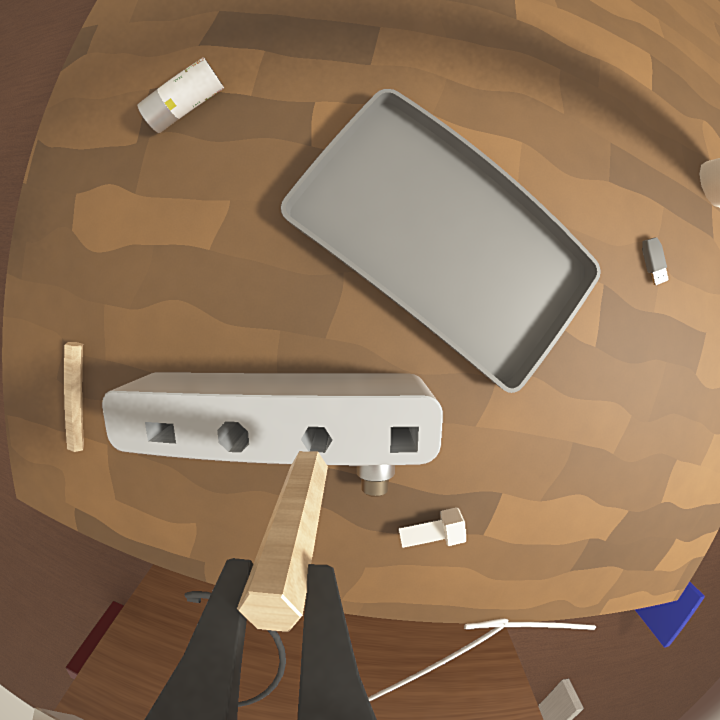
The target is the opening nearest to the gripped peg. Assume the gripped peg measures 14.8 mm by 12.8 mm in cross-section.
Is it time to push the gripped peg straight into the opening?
Yes. It's lined up and straight, so guide it straight in.
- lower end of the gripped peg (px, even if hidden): (309, 465)
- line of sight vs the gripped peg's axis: 27 degrees
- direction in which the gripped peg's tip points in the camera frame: [0.00, -0.17, 0.99]
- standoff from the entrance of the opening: 28.0 mm
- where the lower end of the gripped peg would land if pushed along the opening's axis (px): (316, 439)
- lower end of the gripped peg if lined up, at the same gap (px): (309, 465)
